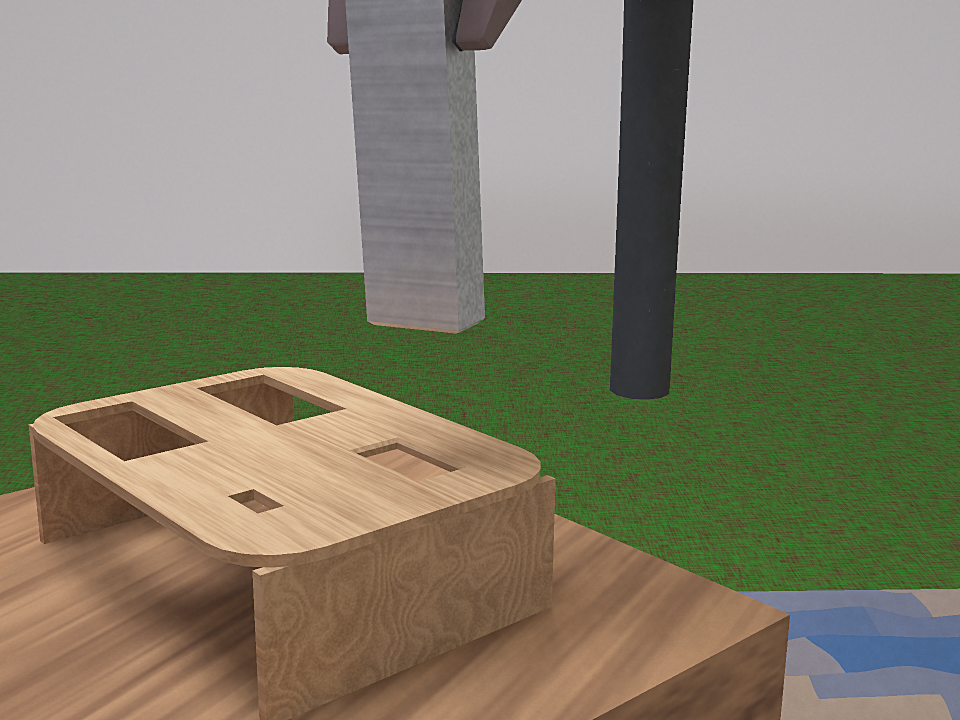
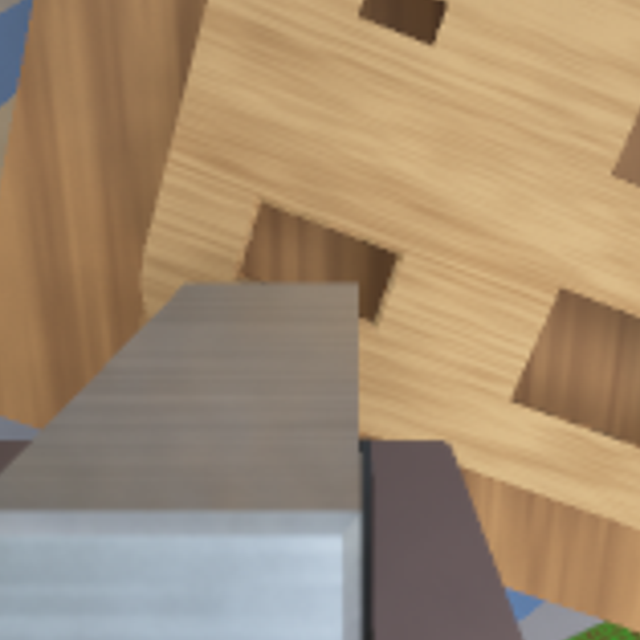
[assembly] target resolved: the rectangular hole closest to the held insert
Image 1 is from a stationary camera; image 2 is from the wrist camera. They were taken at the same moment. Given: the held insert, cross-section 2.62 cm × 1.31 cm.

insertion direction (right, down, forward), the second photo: [0.04, -0.44, 0.90]
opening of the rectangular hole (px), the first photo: [407, 458]
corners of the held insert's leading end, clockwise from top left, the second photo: [195, 289], [351, 289], [351, 359], [199, 359]
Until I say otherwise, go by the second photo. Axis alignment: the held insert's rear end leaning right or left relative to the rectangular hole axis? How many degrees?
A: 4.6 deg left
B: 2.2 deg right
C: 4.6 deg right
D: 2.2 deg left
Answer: B
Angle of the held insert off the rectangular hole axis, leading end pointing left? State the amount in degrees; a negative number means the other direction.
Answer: 2.2
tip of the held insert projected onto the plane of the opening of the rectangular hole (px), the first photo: [426, 458]
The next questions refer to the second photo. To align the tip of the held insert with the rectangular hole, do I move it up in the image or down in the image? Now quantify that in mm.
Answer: up, 2.6 mm
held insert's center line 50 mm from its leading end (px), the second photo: [237, 421]
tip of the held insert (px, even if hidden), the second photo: [274, 325]
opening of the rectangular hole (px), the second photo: [317, 265]
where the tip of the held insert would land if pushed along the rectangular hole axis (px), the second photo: [296, 279]
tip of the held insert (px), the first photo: [426, 324]
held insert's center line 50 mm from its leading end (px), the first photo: [415, 118]
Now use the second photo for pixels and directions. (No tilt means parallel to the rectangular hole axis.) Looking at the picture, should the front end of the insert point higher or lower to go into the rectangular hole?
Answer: higher
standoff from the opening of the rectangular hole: 35.3 mm
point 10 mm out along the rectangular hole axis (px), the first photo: [407, 421]
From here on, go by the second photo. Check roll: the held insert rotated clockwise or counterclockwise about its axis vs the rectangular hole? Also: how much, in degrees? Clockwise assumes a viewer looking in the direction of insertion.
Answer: counterclockwise, 19.8 deg
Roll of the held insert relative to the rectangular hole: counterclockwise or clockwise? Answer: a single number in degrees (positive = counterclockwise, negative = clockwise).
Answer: 19.8
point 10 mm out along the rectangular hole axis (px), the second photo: [313, 275]
